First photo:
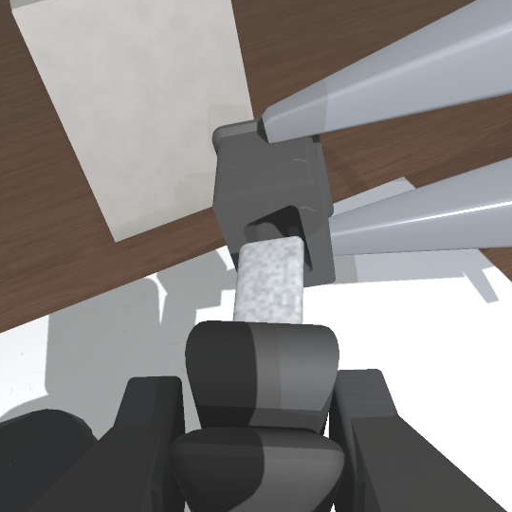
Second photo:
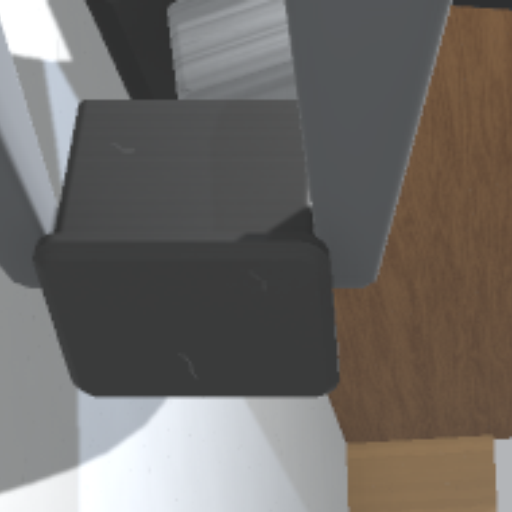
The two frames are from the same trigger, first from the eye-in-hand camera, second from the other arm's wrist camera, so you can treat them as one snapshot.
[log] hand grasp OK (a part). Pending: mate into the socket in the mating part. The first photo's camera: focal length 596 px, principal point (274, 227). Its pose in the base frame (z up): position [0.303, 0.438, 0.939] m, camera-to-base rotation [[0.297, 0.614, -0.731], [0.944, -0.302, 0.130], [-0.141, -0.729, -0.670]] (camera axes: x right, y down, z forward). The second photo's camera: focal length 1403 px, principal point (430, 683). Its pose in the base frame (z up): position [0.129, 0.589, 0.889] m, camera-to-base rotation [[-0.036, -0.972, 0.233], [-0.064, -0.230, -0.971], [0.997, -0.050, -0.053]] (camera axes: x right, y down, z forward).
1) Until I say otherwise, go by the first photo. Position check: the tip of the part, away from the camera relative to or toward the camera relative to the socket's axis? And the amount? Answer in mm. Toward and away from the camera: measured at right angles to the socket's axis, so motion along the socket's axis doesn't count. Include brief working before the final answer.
The first photo: tip at (271, 264), socket at (277, 244)
The second photo: tip at (264, 112), socket at (211, 173)
Let g be the gap along the axis, d the offset away from the first photo's camera, and s the offset to the right in the first photo
s ≈ -1.2 mm
In the first photo it looks 3.4 mm out along the axis: 0.68 g + 0.73 d + 0.01 s = 3.4
In the second photo it looks 7.6 mm out along the axis: 0.65 g - 0.31 d + 0.69 s = 7.6
Solving: g = 10.5 mm, d = -5.1 mm
Answer: toward, 5.1 mm

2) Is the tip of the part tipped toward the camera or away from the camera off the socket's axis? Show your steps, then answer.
If it were straight, the part would be seen about 45° from end-on
It's seen about 56° from end-on
Its rear end leans 56 - 45 = 11° away from the camera, so its tip points toward the camera
Answer: toward

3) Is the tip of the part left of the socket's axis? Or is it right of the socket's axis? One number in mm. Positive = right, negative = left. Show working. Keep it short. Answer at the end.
Tip at (271, 264), socket at (277, 244)
Gap along the axis ≈ 10.4 mm
Pushed straight in, it lands at (270, 224)
Its miss has a component of 6.3 px left
Scale that way ≈ 5.28 px/mm
Offset = 6.3 / 5.28 = 1.2 mm
Answer: -1.2

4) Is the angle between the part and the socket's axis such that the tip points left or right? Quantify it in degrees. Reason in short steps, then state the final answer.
Tip at (271, 264)
30 mm back along its center line: (261, 438)
If it were straight, that would be at (273, 420)
The difference has a component of 12.5 px left
At about 7.18 px/mm, that's 12.5 / 7.18 = 1.7 mm
Its rear end leans asin(1.7 / 30) = 3° that way, so its tip points right
Answer: right, 3°

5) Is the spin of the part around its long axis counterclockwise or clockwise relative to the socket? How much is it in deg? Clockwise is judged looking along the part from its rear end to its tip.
clockwise, 13°

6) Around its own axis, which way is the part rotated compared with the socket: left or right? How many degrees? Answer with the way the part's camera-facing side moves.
right, 13°
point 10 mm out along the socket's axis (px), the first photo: (278, 282)
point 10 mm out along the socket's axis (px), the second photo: (217, 113)
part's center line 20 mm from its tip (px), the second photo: (247, 20)
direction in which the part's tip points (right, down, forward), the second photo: [0.17, 0.80, -0.57]
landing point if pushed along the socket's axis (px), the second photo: (258, 174)
